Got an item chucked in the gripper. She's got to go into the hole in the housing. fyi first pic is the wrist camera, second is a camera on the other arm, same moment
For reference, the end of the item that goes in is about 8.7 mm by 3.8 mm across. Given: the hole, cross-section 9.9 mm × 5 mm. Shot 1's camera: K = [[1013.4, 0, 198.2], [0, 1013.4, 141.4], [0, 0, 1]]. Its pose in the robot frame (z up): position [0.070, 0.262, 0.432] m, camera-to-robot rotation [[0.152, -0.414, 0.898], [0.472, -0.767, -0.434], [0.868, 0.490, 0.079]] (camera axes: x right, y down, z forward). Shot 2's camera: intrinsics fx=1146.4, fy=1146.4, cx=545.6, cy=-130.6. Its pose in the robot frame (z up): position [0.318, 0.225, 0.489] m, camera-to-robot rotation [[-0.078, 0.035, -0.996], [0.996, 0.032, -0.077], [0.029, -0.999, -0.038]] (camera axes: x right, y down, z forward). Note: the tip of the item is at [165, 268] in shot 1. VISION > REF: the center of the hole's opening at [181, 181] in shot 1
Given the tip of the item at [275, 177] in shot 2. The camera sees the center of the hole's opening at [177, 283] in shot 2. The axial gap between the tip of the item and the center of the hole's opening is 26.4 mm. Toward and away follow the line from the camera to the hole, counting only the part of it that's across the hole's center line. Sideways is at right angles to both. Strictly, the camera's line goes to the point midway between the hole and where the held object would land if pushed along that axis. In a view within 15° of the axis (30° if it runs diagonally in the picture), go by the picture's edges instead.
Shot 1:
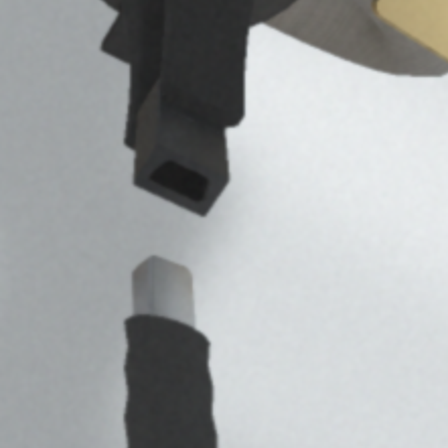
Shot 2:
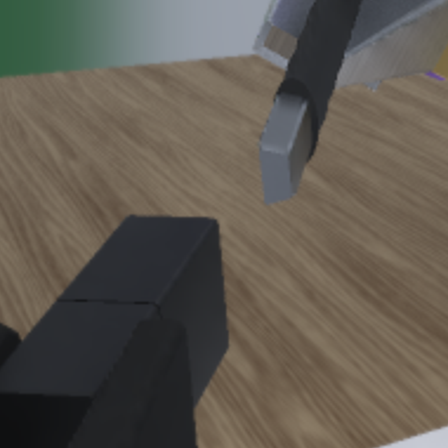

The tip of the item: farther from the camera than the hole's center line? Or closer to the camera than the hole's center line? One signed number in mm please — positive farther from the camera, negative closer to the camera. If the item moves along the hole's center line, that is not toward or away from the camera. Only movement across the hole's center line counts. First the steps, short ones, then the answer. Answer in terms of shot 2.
Shot 2: tip at [275, 177], hole at [177, 283]
Shot 1: tip at [165, 268], hole at [181, 181]
Let g be the gap along the axis, d the offset away from shot 2's camera, and s the offset to the right in shot 2
s ≈ 2.4 mm
In shot 2 it looks 15.0 mm out along the axis: 0.63 g - 0.78 d + 0.01 s = 15.0
In shot 1 it looks -2.4 mm across the axis (right is positive): -1.0 d - 0.08 s = -2.4
Solving: g = 26.5 mm, d = 2.2 mm
Answer: +2.2

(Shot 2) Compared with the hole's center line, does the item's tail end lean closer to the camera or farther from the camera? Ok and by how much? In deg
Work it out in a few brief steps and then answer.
Tip at [275, 177]
30 mm back along its center line: [319, 54]
If it were straight, that would be at [341, 73]
The difference has a component of 5.1 px closer to the camera
At about 6.48 px/mm, that's 5.1 / 6.48 = 0.8 mm
Its tail end leans asin(0.8 / 30) = 2° that way, so its tip points farther from the camera
Answer: 2 degrees closer

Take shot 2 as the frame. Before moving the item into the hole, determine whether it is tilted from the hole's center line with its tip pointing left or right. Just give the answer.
right

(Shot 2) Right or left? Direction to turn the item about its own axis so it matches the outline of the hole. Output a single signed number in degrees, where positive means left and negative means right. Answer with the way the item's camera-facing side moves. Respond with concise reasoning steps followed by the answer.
Across its tip, its midline runs from [261, 177] to [290, 176]
Matched to the hole, that would run from [261, 177] to [290, 176]
So it's rolled about 0°
Answer: 0
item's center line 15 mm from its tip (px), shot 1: [168, 351]
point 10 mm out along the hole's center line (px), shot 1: [181, 215]
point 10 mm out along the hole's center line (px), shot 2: [216, 226]
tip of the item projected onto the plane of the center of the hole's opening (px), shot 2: [188, 314]
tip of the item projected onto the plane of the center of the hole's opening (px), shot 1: [166, 169]

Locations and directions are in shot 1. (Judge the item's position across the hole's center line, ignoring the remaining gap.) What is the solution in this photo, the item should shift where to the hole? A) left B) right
B

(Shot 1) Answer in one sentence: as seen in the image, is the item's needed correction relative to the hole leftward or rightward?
Its needed correction is rightward.
